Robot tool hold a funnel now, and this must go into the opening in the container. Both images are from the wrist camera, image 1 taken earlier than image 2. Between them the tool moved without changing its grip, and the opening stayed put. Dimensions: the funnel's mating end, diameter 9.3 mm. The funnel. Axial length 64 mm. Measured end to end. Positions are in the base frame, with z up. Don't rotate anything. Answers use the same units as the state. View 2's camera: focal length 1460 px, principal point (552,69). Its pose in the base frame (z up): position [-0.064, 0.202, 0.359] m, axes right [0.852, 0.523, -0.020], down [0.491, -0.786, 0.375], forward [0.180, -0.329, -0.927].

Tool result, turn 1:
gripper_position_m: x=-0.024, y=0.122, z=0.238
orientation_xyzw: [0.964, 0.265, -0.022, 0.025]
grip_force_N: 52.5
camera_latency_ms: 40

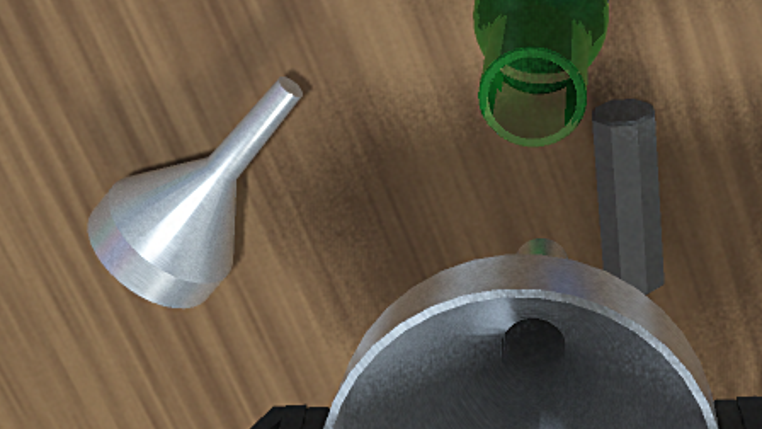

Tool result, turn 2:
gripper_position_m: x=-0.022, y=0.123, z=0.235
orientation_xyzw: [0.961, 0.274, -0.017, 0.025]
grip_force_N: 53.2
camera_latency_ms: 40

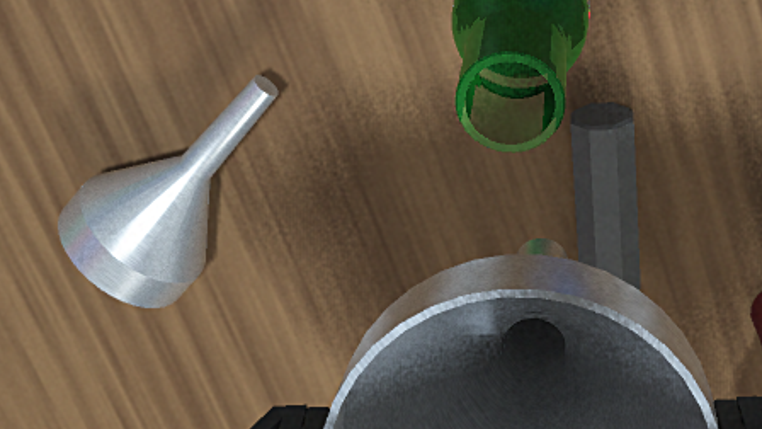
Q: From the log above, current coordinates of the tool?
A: x=-0.022, y=0.123, z=0.235
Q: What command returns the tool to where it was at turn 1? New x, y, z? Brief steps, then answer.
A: Now at x=-0.022, y=0.123, z=0.235
Move by x=-0.002, y=-0.001, z=0.003
x: -0.022 - 0.002 = -0.024
y: 0.123 - 0.001 = 0.122
z: 0.235 + 0.003 = 0.238
Answer: x=-0.024, y=0.122, z=0.238
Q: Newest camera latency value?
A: 40 ms
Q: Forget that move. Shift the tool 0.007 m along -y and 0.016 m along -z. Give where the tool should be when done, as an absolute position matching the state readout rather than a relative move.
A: x=-0.022, y=0.116, z=0.219
